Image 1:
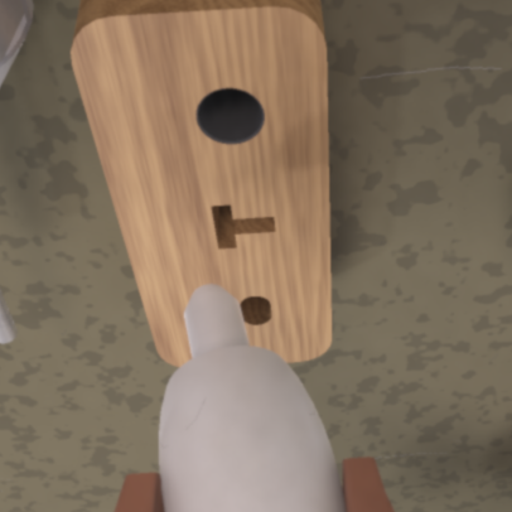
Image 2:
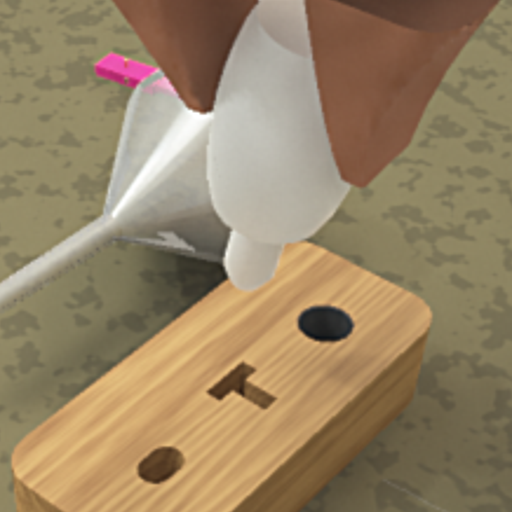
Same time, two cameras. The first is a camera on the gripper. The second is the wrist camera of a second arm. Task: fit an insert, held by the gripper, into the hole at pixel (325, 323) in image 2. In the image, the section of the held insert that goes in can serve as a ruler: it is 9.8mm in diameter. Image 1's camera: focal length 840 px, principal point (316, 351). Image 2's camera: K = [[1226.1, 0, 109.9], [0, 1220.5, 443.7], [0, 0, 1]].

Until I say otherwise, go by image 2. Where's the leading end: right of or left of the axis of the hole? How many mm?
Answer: left, 16.5 mm
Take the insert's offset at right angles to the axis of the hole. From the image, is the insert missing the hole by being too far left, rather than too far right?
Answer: Yes
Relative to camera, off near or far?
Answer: Near
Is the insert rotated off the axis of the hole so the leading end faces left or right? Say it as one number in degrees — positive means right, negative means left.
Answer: -8.5
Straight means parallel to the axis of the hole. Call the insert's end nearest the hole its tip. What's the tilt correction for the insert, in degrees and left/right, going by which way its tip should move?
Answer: 8.5° right
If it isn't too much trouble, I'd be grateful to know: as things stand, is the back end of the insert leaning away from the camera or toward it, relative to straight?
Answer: Toward
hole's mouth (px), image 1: (230, 117)
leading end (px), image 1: (208, 295)
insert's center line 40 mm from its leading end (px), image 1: (253, 494)
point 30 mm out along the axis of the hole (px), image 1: (231, 243)
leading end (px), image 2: (245, 279)
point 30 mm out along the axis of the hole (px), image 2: (343, 205)
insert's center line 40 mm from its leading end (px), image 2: (296, 110)
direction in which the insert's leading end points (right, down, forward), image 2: [-0.11, 0.58, 0.81]
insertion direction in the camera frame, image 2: [0.02, 0.67, 0.74]
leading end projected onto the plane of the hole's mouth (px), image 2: (238, 362)
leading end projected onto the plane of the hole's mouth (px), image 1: (209, 209)
